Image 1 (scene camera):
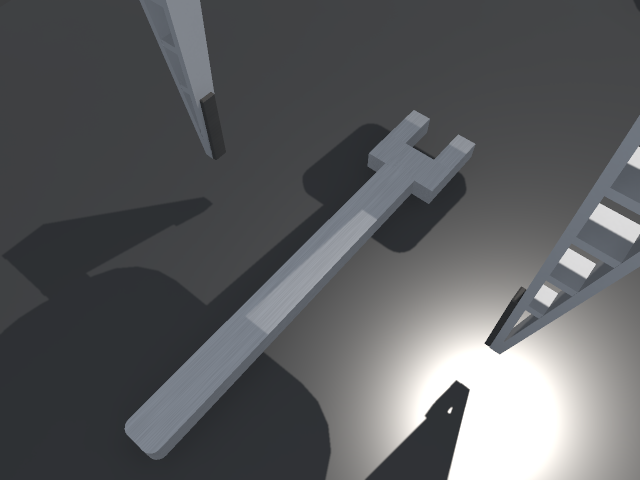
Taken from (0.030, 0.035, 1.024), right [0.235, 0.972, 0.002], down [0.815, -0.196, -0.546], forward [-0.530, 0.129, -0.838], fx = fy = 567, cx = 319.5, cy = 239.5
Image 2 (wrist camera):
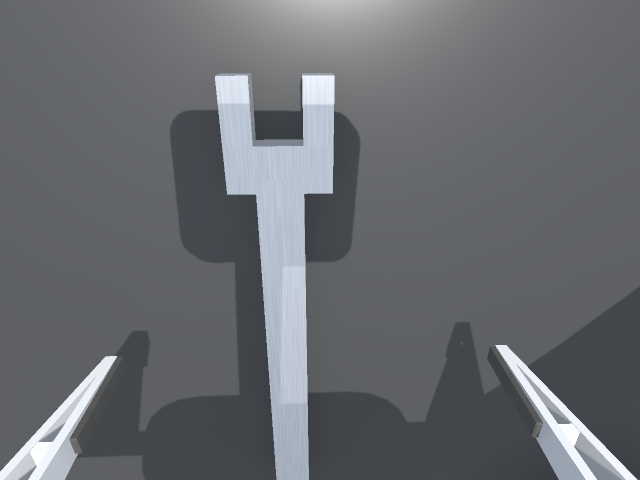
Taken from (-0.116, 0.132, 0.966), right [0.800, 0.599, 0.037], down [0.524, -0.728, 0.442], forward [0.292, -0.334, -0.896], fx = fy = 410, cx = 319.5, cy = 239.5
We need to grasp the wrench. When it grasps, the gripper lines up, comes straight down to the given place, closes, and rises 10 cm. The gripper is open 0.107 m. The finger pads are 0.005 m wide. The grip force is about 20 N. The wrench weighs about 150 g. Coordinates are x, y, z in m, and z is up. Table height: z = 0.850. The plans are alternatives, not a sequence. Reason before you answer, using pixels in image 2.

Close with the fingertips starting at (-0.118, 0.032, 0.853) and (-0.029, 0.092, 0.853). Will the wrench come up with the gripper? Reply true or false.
Open fingertips: (119, 305) and (439, 311)
Their height above the table: 0.003 m
Way in: clear.
The fingers overlap it by 0.005 m from their tips.
Width at the pads: 0.013 m
Once gripped, the pads press on it head-on.
Weight: about 150 g
Center of mass: (286, 309), 0.001 m horizontally from the middle of where it's gripped
The pads can hold that.
Answer: true

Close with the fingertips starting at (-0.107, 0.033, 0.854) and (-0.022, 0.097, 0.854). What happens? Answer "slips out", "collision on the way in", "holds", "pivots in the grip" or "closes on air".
Open fingertips: (147, 321) and (465, 313)
Their height above the table: 0.004 m
Way in: clear.
The fingers overlap it by 0.004 m from their tips.
Width at the pads: 0.013 m
Once gripped, the pads press on it head-on.
Weight: about 150 g
Center of mass: (286, 309), 0.004 m horizontally from the middle of where it's gripped
The pads can hold that.
Answer: holds

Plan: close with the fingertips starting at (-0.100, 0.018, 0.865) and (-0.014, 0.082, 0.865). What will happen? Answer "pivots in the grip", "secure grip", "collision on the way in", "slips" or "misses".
Open fingertips: (136, 385) and (461, 375)
Their height above the table: 0.015 m
Way in: clear.
Between the pads: nothing. They close 0.007 m short of it.
Answer: misses

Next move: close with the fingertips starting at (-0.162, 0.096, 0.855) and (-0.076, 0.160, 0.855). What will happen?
Open fingertips: (56, 45) and (498, 42)
Their height above the table: 0.005 m
Way in: clear.
Between the pads: nothing. They close 0.004 m to the side of it.
Answer: The fingers miss it, and close on air.
